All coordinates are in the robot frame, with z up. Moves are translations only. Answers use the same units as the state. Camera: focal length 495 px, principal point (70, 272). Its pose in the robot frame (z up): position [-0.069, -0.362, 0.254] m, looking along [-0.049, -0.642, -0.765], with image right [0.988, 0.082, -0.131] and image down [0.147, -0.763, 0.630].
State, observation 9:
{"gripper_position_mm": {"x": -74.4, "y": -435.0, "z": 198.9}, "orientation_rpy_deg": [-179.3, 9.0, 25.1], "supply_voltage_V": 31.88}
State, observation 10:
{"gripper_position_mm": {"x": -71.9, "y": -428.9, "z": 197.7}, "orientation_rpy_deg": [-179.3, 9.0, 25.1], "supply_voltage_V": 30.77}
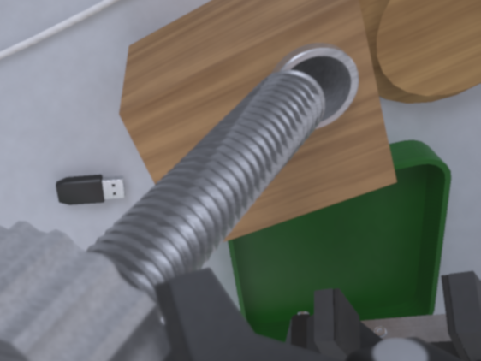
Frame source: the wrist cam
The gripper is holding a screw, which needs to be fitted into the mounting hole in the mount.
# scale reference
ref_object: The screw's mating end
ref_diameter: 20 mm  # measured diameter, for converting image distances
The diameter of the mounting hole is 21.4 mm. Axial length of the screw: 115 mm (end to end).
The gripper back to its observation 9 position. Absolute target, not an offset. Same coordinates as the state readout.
{"x": -74.4, "y": -435.0, "z": 198.9}

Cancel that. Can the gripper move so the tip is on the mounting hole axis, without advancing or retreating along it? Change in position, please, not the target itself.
{"x": 12.1, "y": -2.1, "z": 0.0}

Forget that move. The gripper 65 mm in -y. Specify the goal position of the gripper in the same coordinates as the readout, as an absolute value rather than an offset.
{"x": -71.9, "y": -493.9, "z": 197.7}
